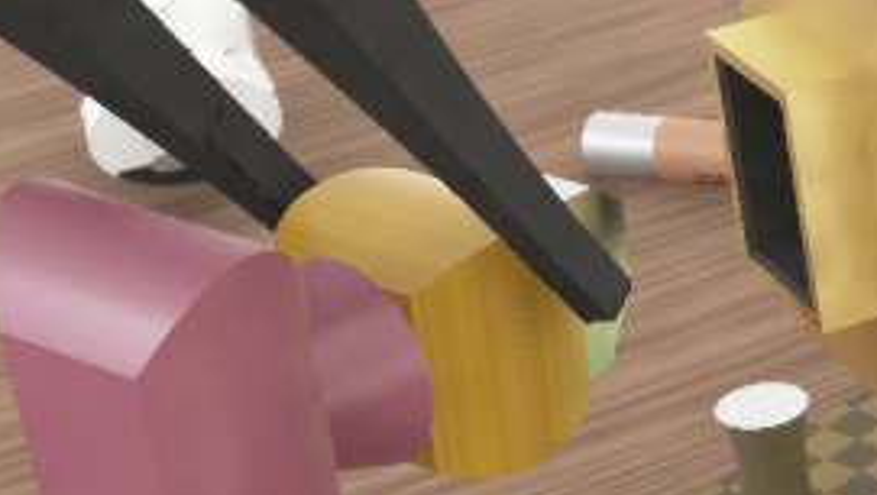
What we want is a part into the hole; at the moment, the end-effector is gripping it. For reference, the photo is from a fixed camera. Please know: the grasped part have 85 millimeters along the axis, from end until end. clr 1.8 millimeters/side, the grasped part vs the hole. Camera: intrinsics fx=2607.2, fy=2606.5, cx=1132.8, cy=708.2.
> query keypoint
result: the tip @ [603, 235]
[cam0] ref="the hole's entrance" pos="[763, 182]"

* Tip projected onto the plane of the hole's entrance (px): [770, 186]
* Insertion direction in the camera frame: [0.86, -0.34, 0.37]

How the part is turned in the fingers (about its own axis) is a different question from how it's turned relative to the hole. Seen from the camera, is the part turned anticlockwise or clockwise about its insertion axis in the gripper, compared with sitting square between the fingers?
Clockwise

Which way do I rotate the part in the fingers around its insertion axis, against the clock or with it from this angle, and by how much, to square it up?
Against the clock, 14°

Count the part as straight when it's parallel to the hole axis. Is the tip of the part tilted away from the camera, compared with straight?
Yes

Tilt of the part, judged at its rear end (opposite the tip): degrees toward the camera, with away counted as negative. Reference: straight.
28°

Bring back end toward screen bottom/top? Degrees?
Toward screen top, 8°

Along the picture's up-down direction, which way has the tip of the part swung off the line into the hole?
Upward

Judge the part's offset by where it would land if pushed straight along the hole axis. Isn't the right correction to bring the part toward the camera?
No

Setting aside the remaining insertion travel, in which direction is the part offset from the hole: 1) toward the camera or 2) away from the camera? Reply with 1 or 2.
1
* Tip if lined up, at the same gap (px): [597, 231]

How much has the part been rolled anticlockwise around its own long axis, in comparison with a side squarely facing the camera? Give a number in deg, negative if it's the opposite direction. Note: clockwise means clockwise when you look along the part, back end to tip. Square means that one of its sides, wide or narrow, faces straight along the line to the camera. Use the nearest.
-32
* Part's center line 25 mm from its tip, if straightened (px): [426, 287]
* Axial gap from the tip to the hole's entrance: 25 mm
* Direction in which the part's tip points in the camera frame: [0.52, -0.47, 0.71]

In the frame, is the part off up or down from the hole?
down
